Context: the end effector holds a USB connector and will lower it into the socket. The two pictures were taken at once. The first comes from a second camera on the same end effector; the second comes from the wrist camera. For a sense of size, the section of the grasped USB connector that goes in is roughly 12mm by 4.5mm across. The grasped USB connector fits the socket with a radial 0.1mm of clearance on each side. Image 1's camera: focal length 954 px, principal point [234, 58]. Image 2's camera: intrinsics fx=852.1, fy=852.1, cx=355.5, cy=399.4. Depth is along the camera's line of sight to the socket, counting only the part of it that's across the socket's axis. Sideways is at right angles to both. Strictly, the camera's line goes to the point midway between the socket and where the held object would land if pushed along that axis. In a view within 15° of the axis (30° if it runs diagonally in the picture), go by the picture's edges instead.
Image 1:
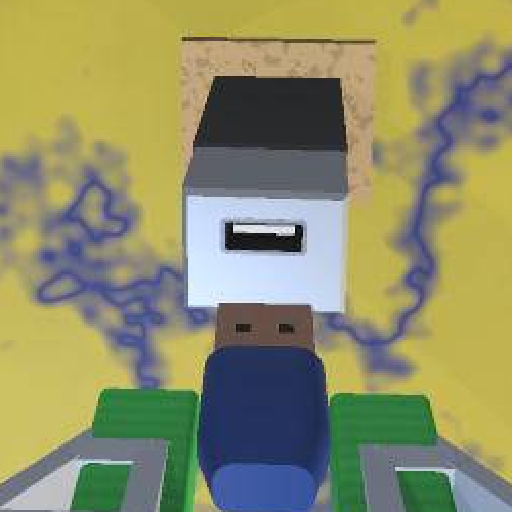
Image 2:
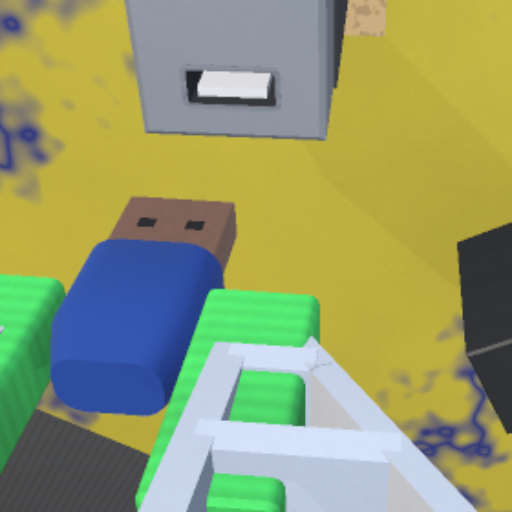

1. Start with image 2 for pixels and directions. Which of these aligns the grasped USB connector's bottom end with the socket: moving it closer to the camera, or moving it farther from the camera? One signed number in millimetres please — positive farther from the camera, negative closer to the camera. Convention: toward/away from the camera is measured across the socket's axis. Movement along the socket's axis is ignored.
-3
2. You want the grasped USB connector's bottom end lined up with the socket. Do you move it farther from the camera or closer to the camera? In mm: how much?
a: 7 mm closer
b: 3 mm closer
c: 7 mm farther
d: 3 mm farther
b
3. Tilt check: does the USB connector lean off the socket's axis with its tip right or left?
right
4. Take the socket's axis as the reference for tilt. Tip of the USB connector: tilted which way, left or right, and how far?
3° to the right
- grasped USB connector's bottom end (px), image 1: [264, 317]
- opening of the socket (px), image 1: [263, 237]
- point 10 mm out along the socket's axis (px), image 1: [260, 267]
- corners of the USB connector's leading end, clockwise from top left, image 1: [218, 301], [312, 303], [311, 334], [218, 332]
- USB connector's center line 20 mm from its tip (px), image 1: [263, 420]
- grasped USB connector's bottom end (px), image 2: [185, 215]
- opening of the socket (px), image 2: [231, 88]
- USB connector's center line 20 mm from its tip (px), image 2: [138, 319]
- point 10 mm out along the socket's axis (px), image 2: [219, 121]
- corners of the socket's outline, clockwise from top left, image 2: [184, 69], [274, 73], [276, 106], [188, 103]
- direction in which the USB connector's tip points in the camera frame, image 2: [0.08, -0.67, 0.74]
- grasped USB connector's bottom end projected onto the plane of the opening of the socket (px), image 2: [222, 106]
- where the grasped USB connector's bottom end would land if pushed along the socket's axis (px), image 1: [272, 221]
